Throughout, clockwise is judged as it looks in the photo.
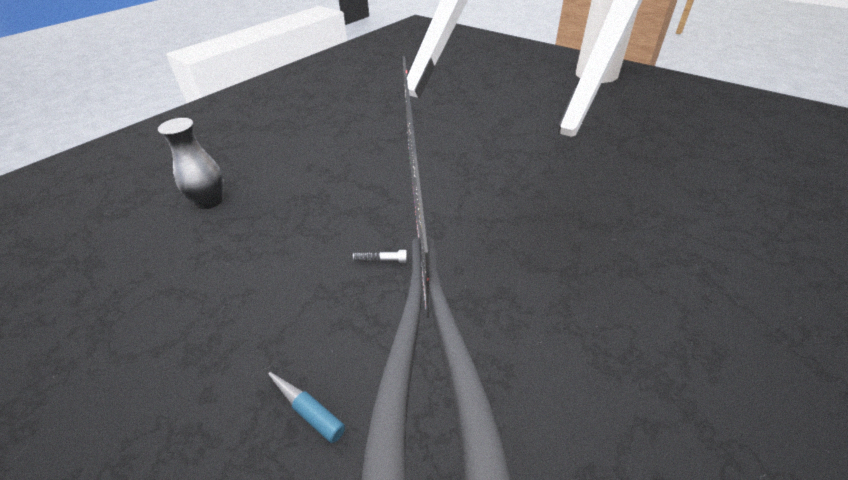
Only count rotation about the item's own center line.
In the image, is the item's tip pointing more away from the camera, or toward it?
away
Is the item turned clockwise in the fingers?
no
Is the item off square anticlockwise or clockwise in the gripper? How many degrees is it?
2° anticlockwise
